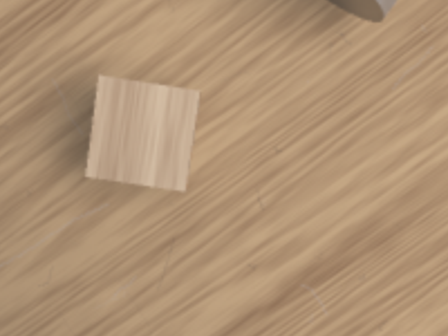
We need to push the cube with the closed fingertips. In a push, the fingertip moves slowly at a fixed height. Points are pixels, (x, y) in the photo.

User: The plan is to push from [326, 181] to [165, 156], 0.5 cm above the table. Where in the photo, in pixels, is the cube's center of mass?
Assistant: [145, 134]

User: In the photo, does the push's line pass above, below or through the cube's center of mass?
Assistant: Below it

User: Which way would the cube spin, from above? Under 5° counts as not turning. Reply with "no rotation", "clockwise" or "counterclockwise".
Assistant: clockwise
